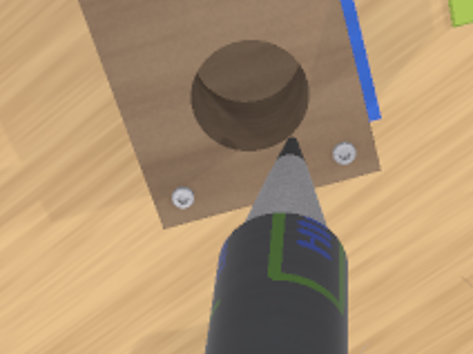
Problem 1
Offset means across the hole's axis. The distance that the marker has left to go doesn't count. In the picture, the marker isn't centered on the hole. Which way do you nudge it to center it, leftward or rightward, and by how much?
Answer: Leftward, 6.3 mm
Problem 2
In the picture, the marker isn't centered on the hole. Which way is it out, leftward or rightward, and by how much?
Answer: Rightward, 6.3 mm
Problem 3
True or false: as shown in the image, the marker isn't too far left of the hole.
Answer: True
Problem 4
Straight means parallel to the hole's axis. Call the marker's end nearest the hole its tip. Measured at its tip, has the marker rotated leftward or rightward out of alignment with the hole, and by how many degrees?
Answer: Rightward, 5°
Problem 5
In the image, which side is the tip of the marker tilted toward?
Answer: Right
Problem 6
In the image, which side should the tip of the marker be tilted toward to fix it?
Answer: Left
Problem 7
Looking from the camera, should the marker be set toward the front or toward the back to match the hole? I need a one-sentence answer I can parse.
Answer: It should be set toward the front.
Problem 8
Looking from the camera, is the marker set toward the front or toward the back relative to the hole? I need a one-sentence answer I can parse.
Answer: It is set toward the back.
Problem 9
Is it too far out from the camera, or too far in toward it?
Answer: Too far out from the camera, 5.2 mm.
